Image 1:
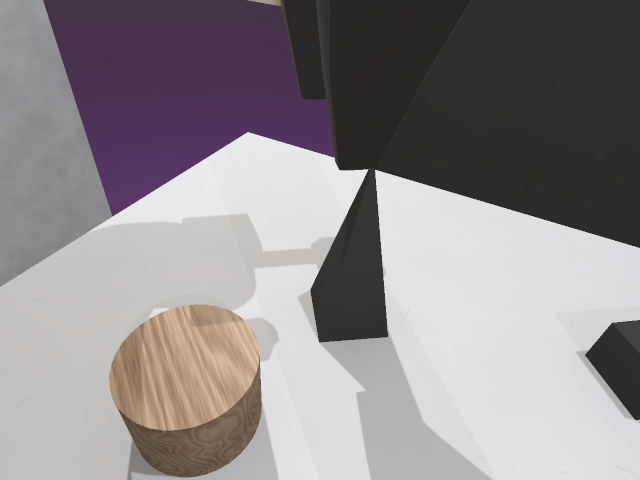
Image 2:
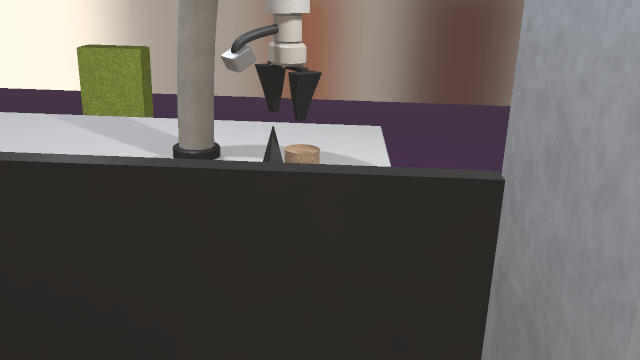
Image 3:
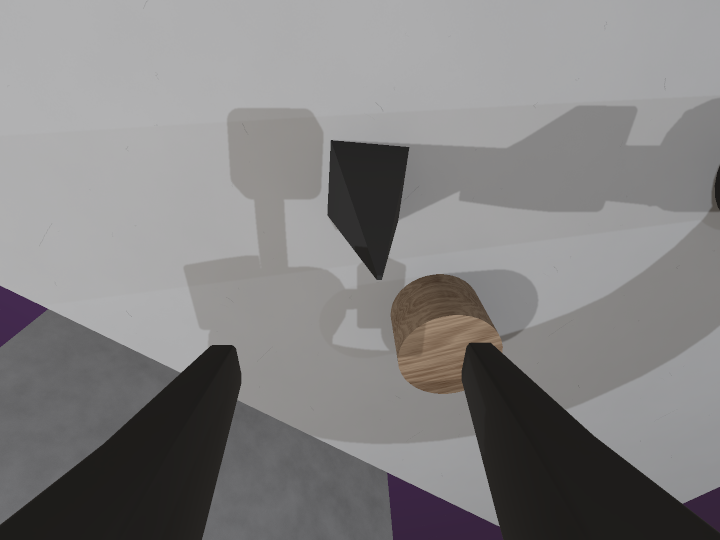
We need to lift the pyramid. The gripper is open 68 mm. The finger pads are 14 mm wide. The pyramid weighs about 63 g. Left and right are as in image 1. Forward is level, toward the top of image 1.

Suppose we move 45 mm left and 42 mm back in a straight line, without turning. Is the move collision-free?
Yes
